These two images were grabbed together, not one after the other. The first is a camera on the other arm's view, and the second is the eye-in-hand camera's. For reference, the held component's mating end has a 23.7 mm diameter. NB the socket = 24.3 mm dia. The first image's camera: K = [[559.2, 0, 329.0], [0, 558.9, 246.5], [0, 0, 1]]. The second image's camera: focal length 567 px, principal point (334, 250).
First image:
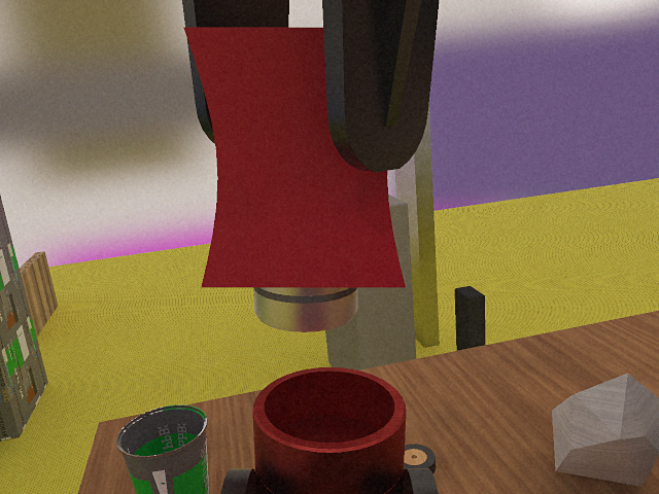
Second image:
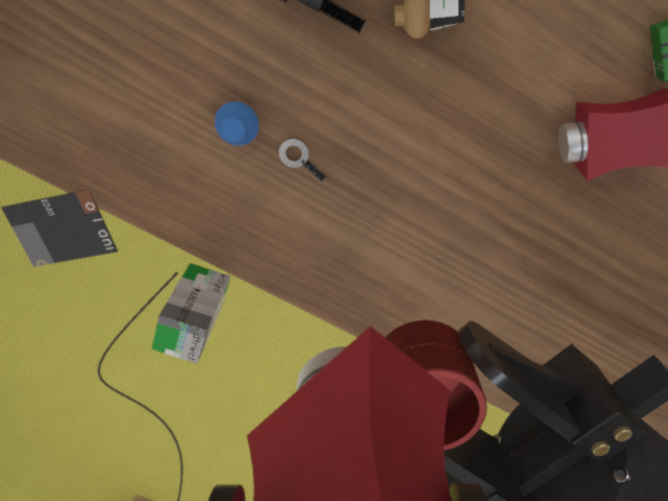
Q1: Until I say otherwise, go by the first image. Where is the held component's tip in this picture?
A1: (306, 311)
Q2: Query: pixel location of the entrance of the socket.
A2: (329, 402)
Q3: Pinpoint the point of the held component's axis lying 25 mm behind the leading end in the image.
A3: (305, 205)
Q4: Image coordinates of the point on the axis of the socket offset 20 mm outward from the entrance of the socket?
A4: (329, 302)
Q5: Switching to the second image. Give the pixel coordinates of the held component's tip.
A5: (345, 384)
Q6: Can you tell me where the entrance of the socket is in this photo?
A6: (434, 412)
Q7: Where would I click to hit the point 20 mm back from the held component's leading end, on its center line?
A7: (346, 443)
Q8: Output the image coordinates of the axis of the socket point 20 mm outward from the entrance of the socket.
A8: (446, 471)
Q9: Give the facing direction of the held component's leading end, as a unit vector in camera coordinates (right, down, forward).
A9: [0.01, -0.43, 0.90]
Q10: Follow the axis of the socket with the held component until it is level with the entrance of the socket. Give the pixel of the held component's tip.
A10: (345, 367)
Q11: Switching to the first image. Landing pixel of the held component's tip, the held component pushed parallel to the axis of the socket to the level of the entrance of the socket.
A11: (306, 338)
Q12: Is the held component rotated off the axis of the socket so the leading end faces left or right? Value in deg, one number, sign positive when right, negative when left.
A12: 0
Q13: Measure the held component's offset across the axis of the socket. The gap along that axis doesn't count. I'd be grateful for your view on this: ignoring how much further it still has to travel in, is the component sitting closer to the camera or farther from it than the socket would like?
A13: farther
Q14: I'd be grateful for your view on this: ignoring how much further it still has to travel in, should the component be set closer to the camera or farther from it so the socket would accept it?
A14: closer
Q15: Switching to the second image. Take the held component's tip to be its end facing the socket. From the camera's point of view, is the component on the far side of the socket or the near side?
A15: The near side
